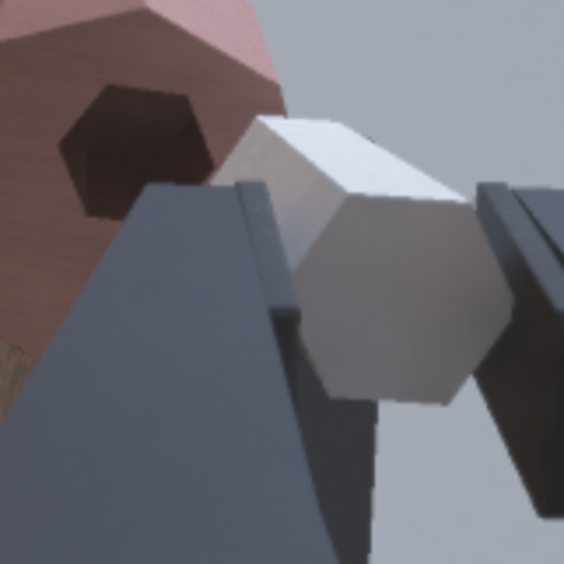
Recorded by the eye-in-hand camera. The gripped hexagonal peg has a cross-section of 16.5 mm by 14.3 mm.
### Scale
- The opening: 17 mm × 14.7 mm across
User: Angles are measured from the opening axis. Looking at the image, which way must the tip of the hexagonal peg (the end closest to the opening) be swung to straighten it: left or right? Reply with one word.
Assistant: right

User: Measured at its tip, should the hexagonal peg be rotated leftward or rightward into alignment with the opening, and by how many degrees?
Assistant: Rightward, 3°

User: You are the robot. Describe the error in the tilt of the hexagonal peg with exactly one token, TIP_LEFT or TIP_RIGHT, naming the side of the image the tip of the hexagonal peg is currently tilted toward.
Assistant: TIP_LEFT

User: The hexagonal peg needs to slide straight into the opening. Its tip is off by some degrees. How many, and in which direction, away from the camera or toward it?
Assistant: 10 degrees, away from the camera.

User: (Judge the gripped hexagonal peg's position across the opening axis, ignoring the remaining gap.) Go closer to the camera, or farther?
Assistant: Closer.

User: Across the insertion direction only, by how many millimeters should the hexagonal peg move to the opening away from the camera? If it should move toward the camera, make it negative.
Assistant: -4.1 mm

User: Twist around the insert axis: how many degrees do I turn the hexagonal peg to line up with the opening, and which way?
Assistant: 4°, clockwise

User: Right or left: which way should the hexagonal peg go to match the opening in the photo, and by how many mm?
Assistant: Left, 15.1 mm

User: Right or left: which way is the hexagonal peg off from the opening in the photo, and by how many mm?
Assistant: Right, 15.1 mm
